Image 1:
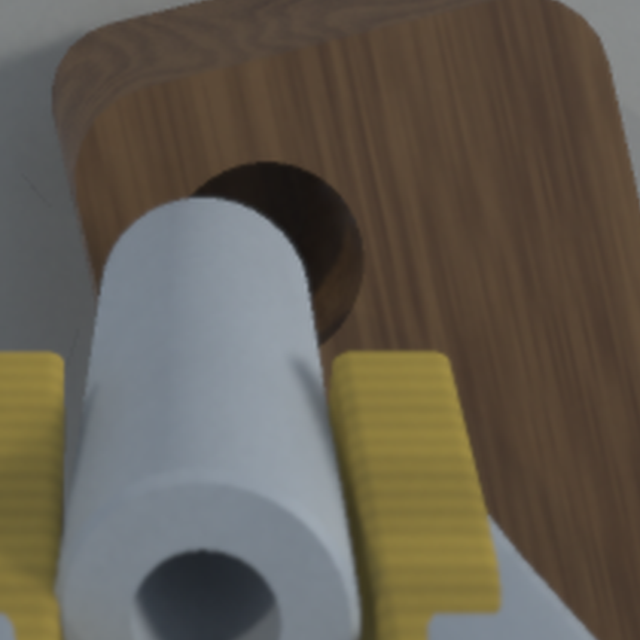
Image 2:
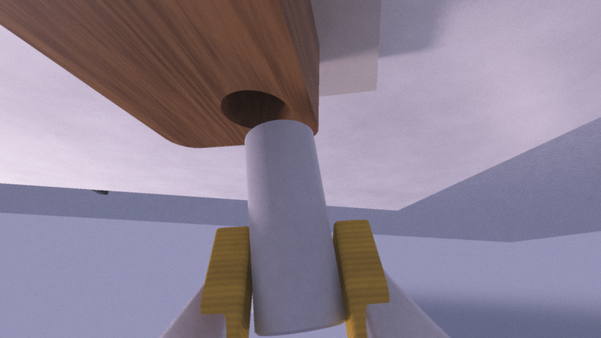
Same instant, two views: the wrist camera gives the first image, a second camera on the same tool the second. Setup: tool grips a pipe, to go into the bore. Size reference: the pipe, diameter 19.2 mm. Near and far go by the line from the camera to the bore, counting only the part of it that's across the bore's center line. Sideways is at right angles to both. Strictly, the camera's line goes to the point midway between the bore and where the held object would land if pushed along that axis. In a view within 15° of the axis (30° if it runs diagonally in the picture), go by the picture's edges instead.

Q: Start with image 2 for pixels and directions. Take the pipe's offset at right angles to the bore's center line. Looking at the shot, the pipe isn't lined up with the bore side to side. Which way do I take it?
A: Left
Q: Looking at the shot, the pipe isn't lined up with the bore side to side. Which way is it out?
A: Right
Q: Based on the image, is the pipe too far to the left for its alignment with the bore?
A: No
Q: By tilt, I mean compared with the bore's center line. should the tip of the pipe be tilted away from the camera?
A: no
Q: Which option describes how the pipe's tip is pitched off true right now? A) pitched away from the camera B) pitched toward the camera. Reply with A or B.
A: A
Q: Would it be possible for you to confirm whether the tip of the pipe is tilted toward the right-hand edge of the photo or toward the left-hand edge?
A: It is tilted toward the left-hand edge.
